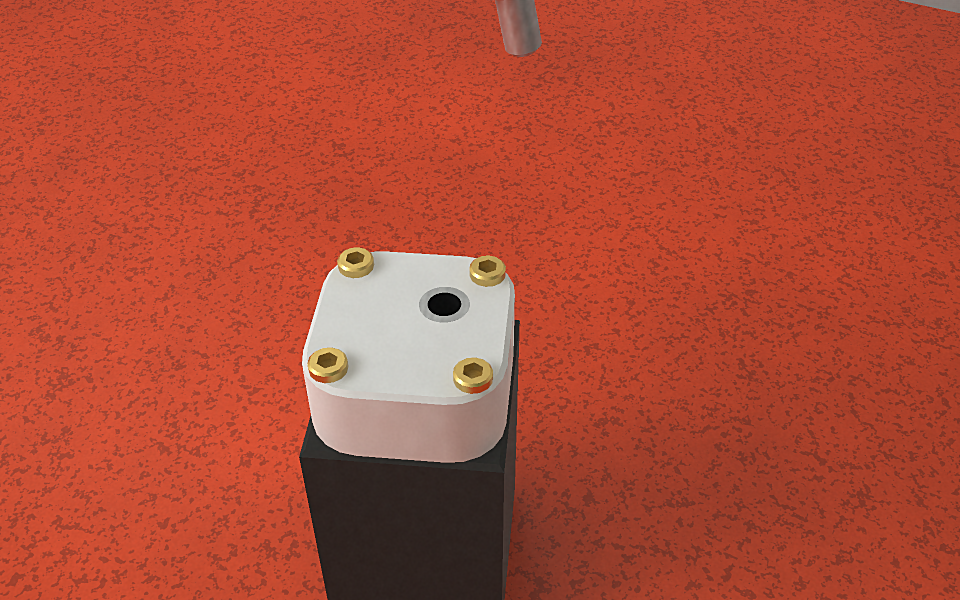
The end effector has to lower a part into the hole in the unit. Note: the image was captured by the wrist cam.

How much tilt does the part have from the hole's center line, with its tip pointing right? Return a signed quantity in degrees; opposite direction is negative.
11

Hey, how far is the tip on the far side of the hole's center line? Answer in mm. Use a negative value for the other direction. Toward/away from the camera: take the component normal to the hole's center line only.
-0.2

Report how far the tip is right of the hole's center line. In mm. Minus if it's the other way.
13.3

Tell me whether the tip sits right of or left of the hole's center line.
right

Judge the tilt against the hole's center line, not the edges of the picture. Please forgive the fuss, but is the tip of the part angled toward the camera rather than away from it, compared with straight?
Yes
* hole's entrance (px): (444, 304)
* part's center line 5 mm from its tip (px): (518, 19)
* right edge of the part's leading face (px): (537, 47)
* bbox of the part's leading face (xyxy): [511, 43, 537, 56]
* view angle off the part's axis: 63°
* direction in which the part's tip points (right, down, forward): [0.20, 0.74, 0.64]
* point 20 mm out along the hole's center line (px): (441, 219)
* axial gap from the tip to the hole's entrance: 52.6 mm
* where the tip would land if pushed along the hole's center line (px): (517, 304)
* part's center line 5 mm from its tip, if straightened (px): (525, 19)
